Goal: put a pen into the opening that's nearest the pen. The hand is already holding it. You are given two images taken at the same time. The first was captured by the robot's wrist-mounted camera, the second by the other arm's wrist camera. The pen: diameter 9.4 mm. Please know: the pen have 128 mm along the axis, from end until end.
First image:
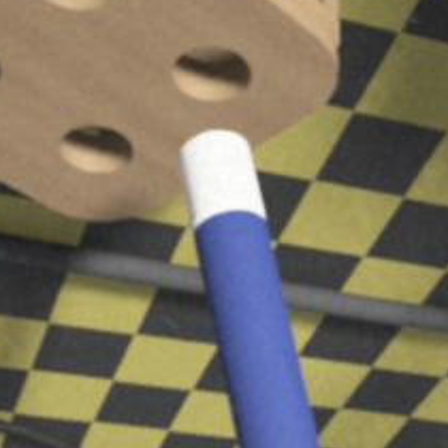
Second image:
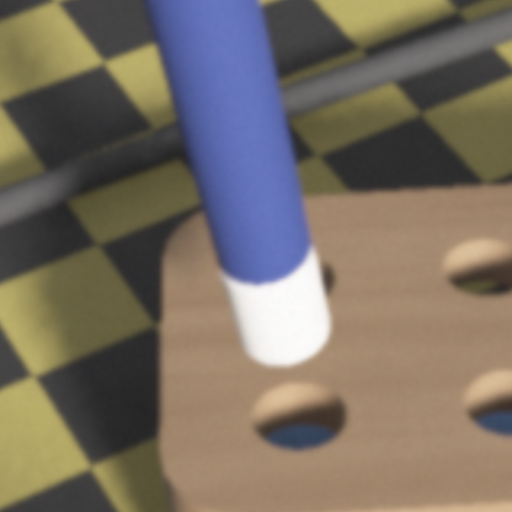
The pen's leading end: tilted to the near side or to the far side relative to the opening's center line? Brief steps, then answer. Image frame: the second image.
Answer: If it were straight, the pen would be seen about 49° from end-on
It's seen about 40° from end-on
Its rear end leans 49 - 40 = 9° to the near side, so its leading end points to the far side
Answer: Far side
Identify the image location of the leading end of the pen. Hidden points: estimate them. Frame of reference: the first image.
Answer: (211,150)
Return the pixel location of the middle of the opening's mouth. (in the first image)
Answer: (211,74)
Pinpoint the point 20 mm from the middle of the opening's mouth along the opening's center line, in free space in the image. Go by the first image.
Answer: (210,202)
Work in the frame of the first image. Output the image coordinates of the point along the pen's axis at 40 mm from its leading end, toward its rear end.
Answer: (272,420)
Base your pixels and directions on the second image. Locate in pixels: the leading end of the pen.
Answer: (285,333)
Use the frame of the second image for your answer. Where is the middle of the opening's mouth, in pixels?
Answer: (299,416)
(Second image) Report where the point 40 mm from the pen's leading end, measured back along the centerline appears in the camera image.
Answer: (209,32)
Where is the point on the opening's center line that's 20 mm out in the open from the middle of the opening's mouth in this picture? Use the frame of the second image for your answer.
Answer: (290,271)
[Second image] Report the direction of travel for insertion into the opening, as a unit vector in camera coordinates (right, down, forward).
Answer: [0.02, 0.67, 0.74]
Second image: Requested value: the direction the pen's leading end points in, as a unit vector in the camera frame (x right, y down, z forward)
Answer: [0.12, 0.54, 0.83]
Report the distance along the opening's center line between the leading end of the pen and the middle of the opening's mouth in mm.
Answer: 11.1 mm
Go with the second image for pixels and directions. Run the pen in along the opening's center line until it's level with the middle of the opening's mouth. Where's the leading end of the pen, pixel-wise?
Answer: (290,411)
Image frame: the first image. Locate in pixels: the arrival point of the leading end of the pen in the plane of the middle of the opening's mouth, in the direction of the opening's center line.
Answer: (212,80)
